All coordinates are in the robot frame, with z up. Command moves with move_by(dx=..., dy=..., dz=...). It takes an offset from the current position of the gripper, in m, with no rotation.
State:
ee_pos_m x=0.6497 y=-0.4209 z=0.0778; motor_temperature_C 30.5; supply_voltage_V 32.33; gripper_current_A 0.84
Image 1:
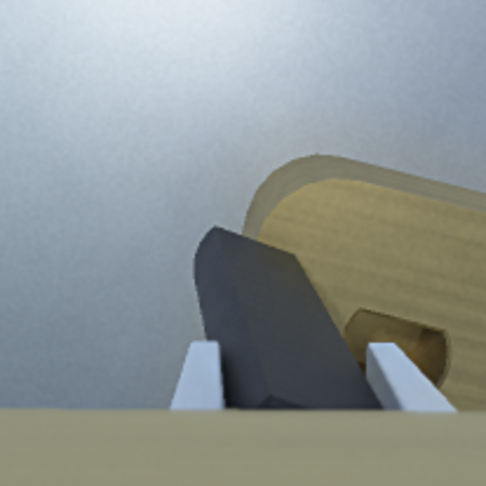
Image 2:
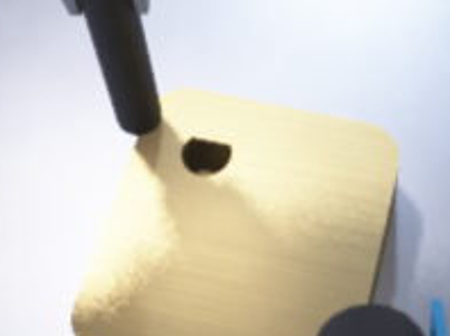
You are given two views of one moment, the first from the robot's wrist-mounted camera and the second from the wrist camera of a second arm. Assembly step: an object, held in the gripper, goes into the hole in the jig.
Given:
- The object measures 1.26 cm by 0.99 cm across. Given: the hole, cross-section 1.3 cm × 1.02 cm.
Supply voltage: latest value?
32.33 V
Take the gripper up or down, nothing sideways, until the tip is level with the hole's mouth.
move_by(dx=0.0000, dy=0.0000, dz=-0.0020)
